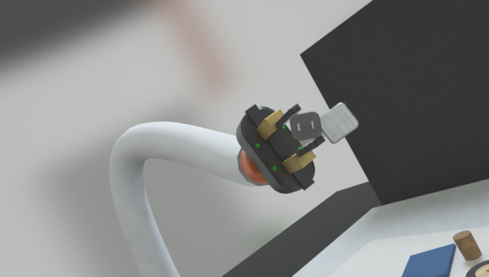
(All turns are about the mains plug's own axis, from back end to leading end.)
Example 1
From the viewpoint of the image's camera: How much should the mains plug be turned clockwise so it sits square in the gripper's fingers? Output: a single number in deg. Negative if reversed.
-27
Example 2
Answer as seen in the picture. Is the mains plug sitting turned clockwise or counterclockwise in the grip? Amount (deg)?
clockwise, 27°
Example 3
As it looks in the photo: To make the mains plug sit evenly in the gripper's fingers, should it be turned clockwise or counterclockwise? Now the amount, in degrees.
counterclockwise, 27°
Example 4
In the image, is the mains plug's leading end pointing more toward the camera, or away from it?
toward
